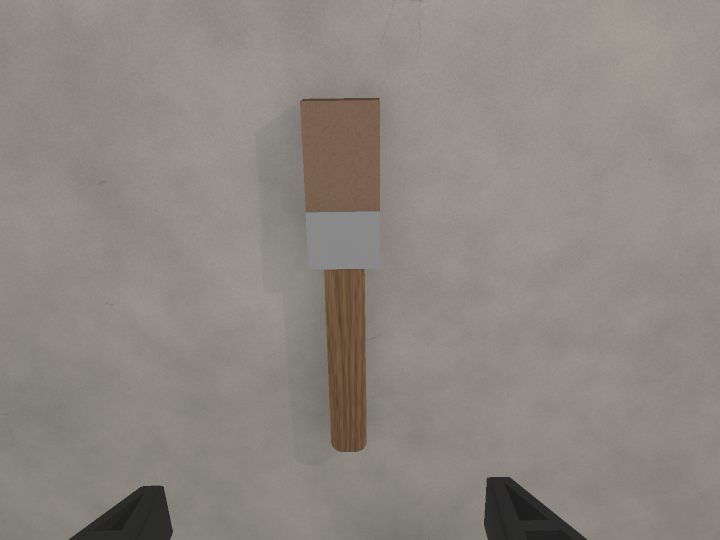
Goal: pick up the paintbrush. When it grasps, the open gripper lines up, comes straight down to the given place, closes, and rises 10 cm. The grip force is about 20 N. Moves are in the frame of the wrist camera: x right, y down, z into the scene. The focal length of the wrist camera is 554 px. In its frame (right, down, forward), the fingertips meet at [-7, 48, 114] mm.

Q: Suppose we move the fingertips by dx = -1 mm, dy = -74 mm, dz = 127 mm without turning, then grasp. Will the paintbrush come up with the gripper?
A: Yes

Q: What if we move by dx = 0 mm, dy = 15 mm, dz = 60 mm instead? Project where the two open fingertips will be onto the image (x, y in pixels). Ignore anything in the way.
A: [234, 475] and [442, 470]

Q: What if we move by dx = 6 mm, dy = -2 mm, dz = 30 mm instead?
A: [229, 452] and [481, 445]
